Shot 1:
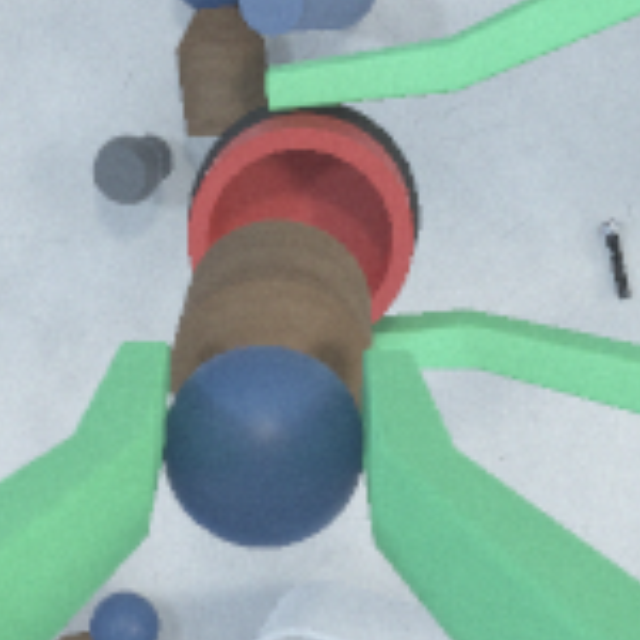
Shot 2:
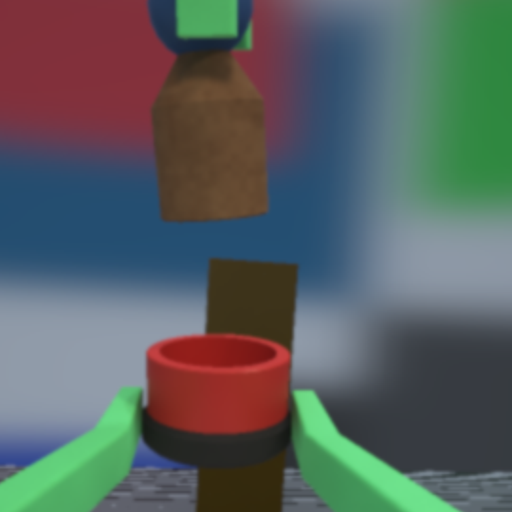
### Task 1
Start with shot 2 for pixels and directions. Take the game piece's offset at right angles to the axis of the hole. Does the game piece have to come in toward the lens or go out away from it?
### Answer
in
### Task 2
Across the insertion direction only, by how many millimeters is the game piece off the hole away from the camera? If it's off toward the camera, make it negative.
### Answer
+2 mm
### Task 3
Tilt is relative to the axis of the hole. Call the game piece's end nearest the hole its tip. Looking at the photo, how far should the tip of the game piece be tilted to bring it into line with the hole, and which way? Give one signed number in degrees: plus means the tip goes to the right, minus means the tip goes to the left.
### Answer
-5°
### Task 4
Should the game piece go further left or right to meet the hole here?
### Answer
right
